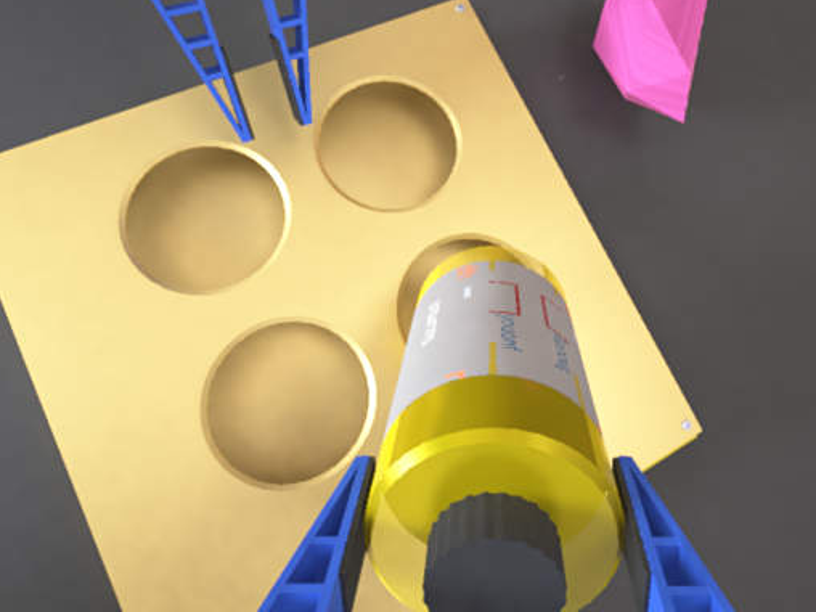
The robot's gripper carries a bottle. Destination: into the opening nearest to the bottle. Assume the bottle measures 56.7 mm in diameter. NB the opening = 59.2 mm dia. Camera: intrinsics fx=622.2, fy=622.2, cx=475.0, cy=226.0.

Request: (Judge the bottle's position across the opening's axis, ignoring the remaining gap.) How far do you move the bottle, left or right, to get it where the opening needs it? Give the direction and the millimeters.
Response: 2.8 mm left

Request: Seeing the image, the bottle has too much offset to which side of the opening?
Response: The right

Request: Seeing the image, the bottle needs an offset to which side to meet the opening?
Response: The left

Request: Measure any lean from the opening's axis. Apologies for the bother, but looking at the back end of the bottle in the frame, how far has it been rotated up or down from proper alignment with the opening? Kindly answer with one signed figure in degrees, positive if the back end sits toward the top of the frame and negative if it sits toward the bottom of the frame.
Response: -34°

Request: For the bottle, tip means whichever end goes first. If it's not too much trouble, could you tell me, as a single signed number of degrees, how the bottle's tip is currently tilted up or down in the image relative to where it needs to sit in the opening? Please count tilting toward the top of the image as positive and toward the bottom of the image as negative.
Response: +34°

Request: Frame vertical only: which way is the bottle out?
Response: Toward the bottom

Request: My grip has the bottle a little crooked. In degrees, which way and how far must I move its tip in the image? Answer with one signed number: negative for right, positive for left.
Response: 11°

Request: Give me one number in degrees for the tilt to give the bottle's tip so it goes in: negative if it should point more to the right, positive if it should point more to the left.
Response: +11°

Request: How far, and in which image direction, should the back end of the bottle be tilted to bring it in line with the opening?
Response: 11° to the right
